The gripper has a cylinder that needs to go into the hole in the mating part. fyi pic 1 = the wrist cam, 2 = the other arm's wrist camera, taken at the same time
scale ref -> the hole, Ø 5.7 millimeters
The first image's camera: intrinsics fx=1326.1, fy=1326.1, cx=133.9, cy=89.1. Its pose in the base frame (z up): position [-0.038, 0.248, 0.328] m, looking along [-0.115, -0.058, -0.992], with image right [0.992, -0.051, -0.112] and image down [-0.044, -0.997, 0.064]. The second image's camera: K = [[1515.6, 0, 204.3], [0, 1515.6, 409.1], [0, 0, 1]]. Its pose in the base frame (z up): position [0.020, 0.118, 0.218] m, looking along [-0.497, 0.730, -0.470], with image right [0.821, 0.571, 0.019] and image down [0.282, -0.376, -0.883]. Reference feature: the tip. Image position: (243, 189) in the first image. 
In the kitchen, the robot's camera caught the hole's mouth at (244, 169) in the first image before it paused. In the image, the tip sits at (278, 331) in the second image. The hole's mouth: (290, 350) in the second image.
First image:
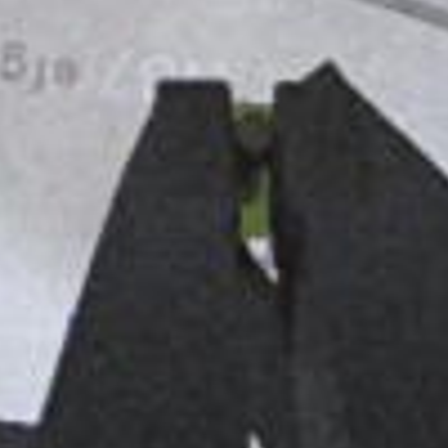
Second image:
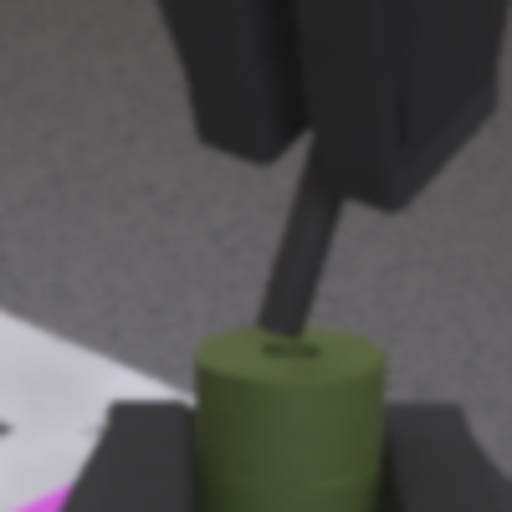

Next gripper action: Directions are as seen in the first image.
Tilt the cylinder's rear end 10° left and 13° toward the bottom of the picture, pivoting on its tip. Shift the cylinder 3 mm toward the top of the picture. Then push it straight in.
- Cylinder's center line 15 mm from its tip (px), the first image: (248, 163)
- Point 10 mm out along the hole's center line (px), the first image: (233, 169)
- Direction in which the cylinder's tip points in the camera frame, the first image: [0.04, 0.28, 0.96]
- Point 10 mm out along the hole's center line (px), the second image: (294, 243)
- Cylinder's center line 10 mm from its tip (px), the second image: (310, 225)
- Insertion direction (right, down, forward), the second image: [-0.01, 0.95, 0.32]
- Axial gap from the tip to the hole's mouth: 2 mm
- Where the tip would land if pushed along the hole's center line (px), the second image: (277, 357)
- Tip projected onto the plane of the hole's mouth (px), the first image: (245, 189)
